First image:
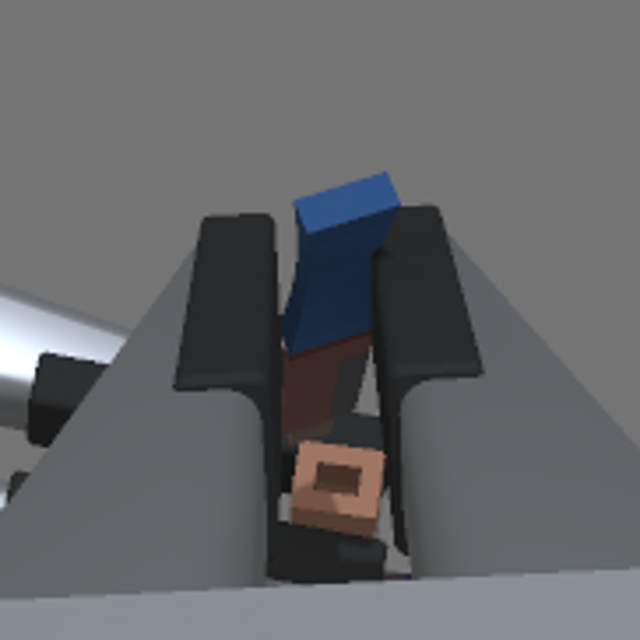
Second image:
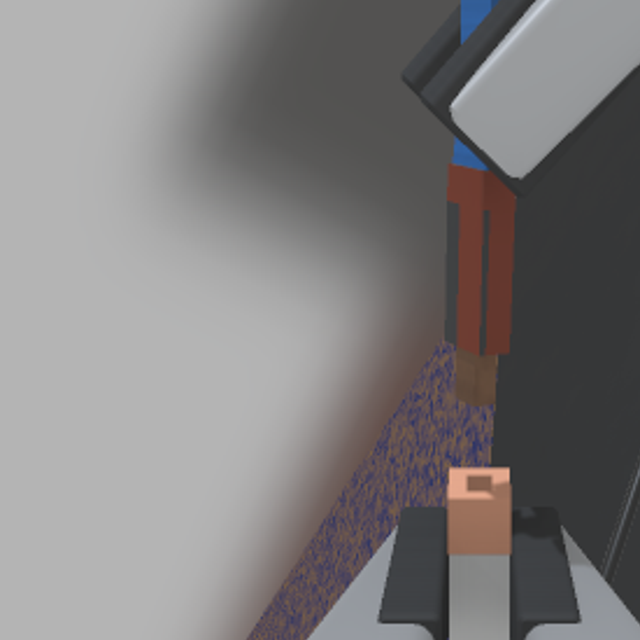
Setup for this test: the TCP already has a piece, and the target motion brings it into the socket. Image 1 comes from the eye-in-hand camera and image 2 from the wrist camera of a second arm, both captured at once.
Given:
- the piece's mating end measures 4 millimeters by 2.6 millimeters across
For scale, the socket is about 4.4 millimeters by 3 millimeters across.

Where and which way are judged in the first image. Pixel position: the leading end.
(305, 428)
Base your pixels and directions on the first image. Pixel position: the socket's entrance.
(337, 478)
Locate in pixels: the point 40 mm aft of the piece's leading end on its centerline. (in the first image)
(340, 242)
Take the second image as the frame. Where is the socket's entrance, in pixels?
(479, 483)
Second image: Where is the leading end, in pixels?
(475, 401)
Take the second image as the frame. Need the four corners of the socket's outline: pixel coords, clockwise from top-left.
(466, 475), (492, 475), (492, 491), (466, 491)
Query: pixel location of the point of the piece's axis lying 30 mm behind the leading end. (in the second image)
(483, 100)
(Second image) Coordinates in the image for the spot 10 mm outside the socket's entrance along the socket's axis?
(479, 398)
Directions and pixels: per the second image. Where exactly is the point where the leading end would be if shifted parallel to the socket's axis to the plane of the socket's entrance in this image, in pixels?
(475, 494)
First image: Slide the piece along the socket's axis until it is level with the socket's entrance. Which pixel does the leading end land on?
(306, 470)
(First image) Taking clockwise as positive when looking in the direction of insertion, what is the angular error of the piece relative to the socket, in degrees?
-29°
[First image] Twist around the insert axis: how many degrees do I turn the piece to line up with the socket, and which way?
29°, clockwise
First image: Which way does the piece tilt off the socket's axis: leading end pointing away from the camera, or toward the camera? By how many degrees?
away, 2 degrees
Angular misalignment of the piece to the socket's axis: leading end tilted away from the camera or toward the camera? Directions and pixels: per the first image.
away
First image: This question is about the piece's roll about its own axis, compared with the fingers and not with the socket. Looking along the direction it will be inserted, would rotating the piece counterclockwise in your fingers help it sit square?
No
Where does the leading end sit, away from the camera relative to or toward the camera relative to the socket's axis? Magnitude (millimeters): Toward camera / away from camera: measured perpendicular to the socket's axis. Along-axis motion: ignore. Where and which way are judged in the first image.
away, 0.9 mm
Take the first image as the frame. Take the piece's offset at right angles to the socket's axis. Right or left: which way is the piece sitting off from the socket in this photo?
left
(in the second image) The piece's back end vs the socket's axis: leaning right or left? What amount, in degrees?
right, 2 degrees
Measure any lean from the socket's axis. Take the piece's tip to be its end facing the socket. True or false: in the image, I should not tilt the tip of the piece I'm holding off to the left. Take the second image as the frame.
True
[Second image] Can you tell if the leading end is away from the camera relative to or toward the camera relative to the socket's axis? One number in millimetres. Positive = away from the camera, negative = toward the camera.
-3.1
